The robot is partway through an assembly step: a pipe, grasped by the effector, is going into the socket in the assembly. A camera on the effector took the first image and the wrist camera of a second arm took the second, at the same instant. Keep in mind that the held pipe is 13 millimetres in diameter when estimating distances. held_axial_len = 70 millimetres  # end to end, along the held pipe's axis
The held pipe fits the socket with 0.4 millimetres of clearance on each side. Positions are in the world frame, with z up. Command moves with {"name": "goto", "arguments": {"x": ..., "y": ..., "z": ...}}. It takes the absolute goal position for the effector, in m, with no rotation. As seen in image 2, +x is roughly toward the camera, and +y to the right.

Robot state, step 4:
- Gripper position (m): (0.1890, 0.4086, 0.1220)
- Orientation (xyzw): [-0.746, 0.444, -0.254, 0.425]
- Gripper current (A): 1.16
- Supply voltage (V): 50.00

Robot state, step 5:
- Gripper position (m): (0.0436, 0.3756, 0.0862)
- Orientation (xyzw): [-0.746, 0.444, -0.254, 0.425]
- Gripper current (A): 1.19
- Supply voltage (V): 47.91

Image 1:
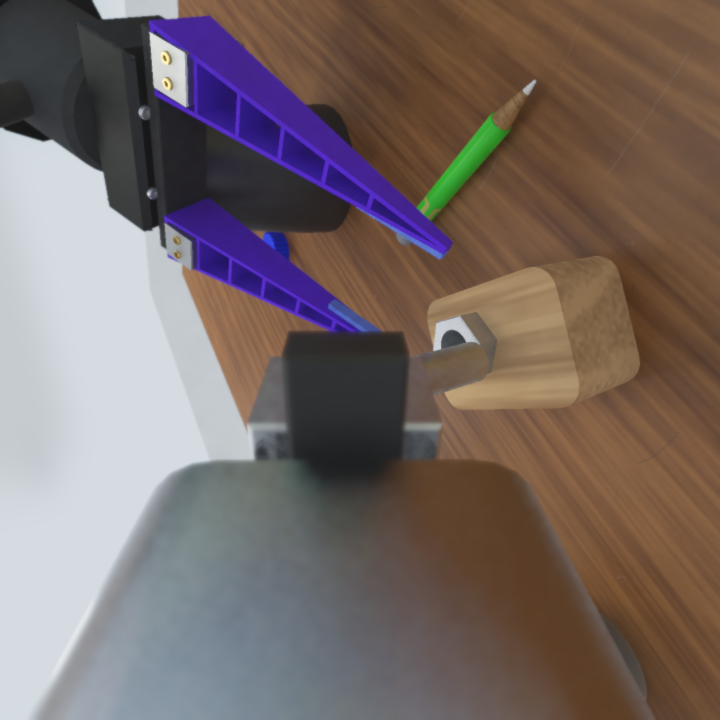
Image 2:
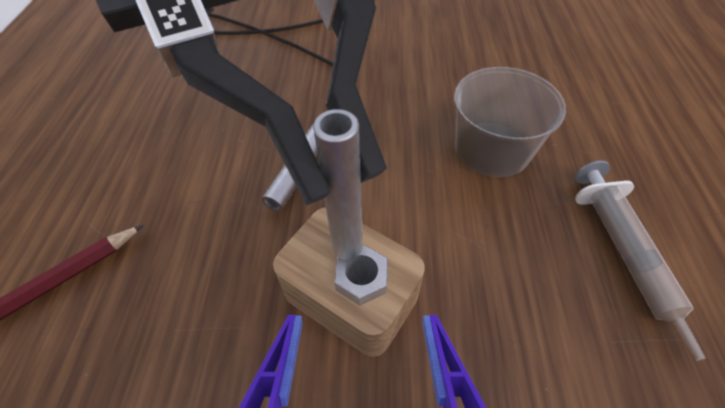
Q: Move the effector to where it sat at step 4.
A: {"name": "goto", "arguments": {"x": 0.1890, "y": 0.4086, "z": 0.1220}}
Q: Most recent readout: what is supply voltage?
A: 47.91 V
